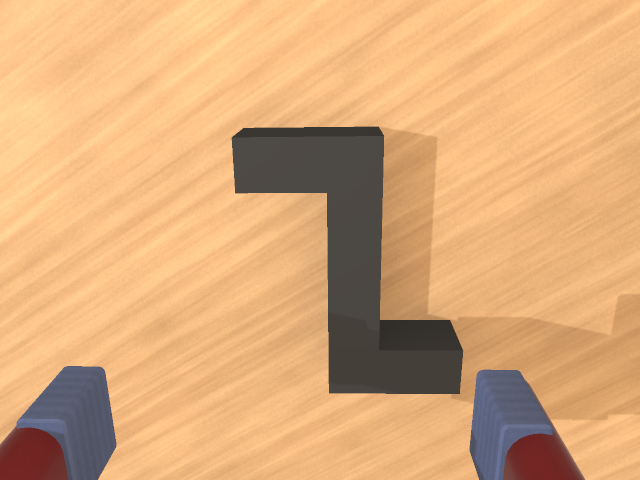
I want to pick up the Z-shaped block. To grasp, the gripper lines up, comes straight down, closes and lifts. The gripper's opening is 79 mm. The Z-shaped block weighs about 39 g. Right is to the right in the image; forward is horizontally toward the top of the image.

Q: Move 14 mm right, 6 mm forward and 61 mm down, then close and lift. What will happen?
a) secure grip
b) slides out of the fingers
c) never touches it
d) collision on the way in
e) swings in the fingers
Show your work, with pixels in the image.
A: Open fingertips: (226, 277) and (472, 278)
Their height above the table: 8 mm
Way in: clear.
The fingers overlap it by 12 mm from their tips.
Width at the pads: 15 mm
Once gripped, the pads press on it head-on.
Weight: about 39 g
Center of mass: (353, 262), 6 mm horizontally from the middle of where it's gripped
The pads can hold that.
Answer: a
